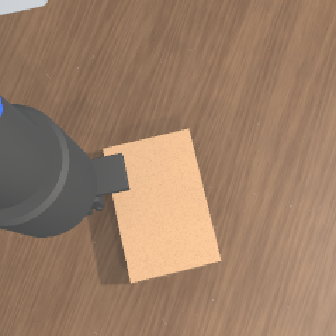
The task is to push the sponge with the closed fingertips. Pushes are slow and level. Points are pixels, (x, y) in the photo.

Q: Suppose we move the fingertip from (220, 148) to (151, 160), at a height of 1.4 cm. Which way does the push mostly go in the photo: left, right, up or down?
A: left

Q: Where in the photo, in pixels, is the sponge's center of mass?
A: (162, 206)

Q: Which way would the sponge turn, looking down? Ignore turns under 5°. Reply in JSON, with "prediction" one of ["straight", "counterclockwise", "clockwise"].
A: {"prediction": "counterclockwise"}
